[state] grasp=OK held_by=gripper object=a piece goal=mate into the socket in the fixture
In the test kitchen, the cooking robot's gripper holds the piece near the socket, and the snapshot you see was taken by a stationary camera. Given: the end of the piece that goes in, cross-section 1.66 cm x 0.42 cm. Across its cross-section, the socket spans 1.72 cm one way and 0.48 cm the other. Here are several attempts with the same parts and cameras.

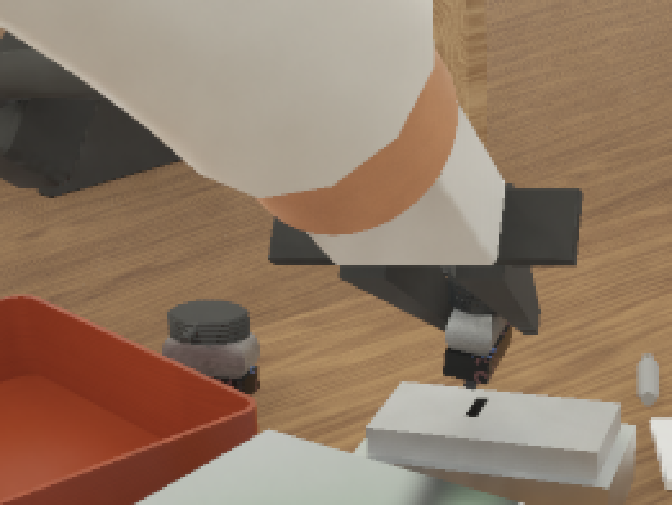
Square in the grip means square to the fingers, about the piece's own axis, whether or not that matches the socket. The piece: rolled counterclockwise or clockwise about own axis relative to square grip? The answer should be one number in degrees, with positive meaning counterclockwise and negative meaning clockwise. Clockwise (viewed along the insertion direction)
-0.7
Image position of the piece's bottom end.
[475, 379]
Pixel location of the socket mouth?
[476, 407]
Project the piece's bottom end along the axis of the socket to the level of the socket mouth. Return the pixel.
[475, 409]

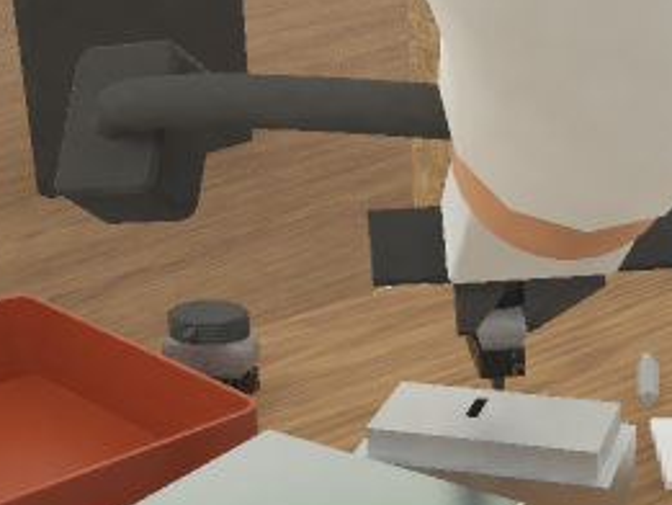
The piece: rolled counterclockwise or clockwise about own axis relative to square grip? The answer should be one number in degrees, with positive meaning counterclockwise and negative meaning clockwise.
0.0
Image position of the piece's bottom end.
[495, 381]
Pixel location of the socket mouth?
[476, 407]
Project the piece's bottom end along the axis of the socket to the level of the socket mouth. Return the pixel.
[495, 406]
